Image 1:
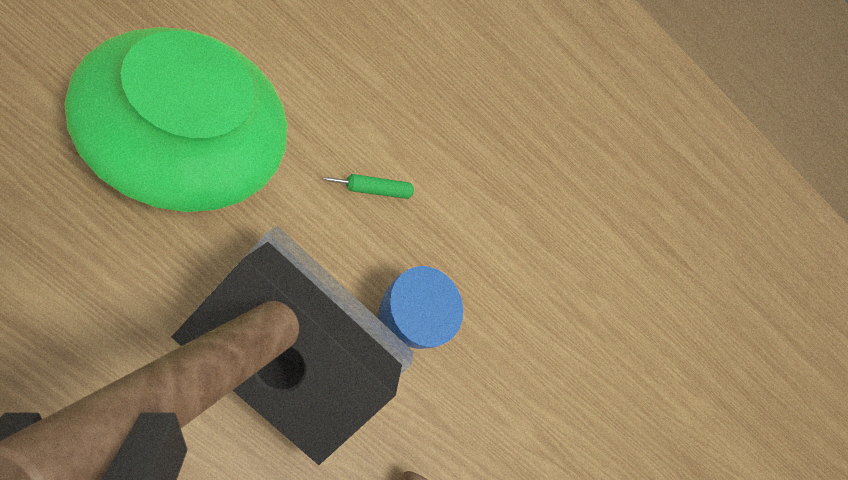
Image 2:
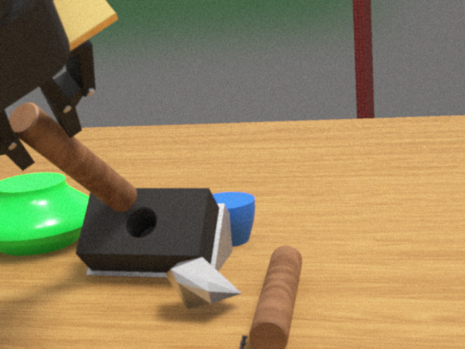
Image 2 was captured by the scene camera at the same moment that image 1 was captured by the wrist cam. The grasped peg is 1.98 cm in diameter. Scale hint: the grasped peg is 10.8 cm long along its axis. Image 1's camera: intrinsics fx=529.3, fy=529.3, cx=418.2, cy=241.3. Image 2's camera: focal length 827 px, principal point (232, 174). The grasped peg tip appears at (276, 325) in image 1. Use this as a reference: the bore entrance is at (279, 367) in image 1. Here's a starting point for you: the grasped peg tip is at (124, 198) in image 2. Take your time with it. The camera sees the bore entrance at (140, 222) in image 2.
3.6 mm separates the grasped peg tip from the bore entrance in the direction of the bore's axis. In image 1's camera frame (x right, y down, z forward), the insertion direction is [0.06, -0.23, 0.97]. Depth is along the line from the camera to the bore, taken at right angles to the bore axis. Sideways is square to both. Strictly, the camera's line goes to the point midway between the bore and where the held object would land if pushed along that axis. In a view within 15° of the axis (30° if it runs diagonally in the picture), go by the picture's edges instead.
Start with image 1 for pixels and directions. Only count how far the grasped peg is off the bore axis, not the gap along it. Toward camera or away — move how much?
16.7 mm away from the camera.
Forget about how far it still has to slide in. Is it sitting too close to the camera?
Yes
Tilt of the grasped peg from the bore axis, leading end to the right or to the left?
Right
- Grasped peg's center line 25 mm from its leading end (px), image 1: (241, 347)
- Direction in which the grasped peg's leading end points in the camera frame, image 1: [0.23, -0.16, 0.96]
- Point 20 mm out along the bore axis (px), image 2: (129, 208)
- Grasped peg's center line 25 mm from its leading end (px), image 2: (103, 182)
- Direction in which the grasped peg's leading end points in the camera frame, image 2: [0.40, 0.42, 0.81]
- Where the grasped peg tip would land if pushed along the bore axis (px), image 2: (126, 201)
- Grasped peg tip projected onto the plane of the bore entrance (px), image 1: (279, 321)
